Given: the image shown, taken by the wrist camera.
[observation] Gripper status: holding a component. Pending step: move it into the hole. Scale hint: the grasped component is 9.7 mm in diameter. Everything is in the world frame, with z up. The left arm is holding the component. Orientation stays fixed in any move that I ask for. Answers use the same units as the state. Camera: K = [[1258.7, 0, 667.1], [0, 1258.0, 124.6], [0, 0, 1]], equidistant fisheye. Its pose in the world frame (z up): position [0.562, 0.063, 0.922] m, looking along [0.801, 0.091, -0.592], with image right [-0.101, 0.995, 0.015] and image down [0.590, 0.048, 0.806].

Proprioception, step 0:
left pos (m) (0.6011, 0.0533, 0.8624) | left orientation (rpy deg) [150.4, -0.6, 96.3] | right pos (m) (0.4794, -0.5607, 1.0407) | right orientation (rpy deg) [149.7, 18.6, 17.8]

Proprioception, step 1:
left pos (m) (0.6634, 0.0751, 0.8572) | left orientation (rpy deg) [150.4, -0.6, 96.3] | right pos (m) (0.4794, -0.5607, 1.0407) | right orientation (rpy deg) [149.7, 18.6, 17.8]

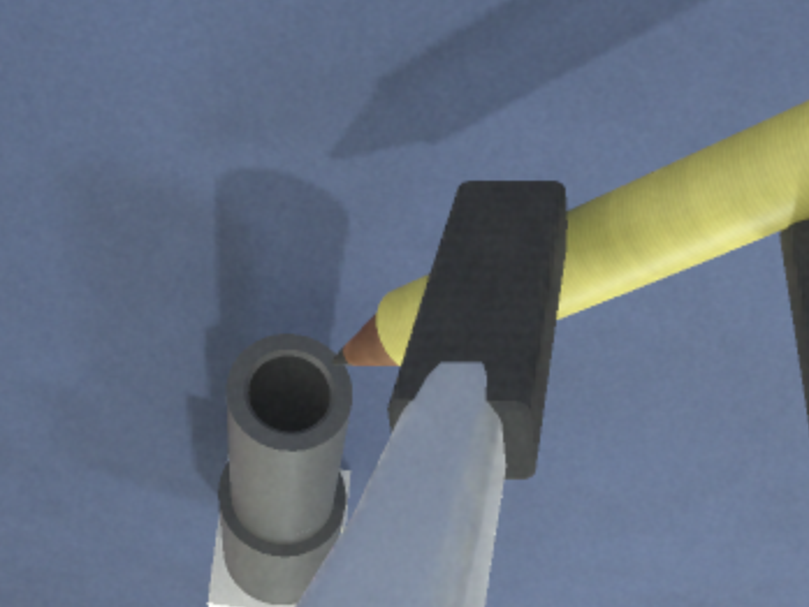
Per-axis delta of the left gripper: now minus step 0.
(0.0623, 0.0218, -0.0052)
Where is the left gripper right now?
(0.6634, 0.0751, 0.8572)
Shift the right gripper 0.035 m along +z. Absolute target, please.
(0.4794, -0.5607, 1.0757)
